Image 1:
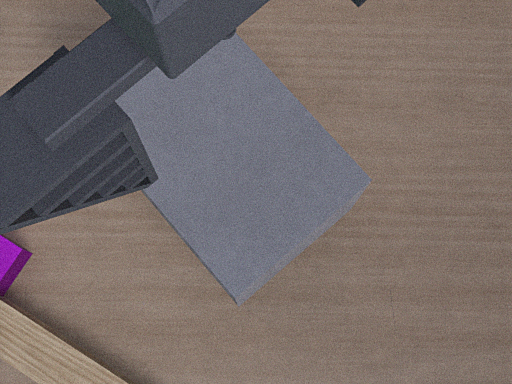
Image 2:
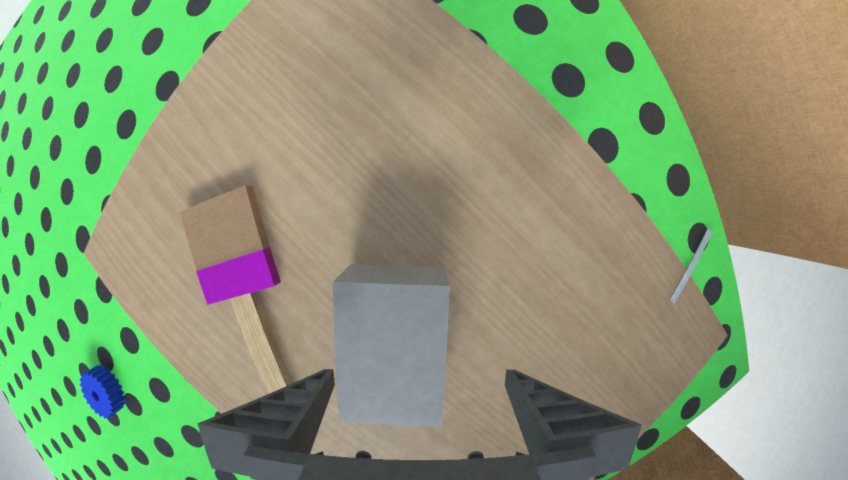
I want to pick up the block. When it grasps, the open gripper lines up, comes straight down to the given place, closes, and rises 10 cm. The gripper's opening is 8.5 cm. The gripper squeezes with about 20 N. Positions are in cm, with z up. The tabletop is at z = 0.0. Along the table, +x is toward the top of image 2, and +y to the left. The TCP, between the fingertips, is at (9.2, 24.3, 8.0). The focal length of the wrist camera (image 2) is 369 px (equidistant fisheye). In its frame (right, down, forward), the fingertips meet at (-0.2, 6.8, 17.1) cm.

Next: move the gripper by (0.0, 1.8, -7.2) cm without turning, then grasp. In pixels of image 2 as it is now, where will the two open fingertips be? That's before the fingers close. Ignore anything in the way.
(332, 327) and (456, 328)

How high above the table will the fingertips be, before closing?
0.8 cm

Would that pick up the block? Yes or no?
Yes

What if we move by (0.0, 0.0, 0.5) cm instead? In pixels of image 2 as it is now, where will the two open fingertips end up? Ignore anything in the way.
(331, 382) and (507, 382)

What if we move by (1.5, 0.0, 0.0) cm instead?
(331, 349) and (507, 349)

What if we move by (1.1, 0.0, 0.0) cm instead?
(332, 356) and (507, 357)

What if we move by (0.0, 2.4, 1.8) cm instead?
(276, 390) and (460, 398)

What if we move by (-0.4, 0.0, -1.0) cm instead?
(338, 375) and (500, 375)

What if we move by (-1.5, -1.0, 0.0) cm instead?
(355, 402) and (521, 401)

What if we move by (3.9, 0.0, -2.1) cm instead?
(337, 291) and (501, 291)
